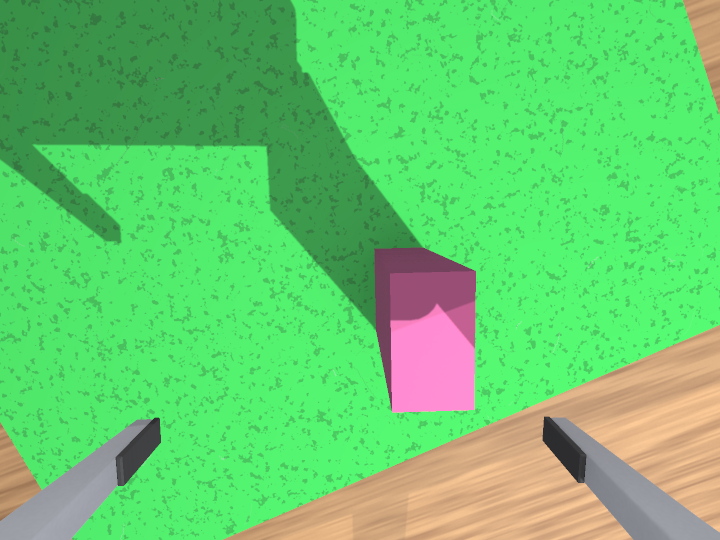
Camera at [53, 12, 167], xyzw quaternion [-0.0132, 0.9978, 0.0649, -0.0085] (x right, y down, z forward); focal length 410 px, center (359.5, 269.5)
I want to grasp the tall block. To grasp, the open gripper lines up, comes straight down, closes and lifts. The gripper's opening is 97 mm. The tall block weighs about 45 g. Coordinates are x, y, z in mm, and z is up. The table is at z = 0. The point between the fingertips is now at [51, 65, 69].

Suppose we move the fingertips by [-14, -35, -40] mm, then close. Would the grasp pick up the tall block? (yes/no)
yes

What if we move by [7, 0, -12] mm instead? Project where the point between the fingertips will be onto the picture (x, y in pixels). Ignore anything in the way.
[327, 406]
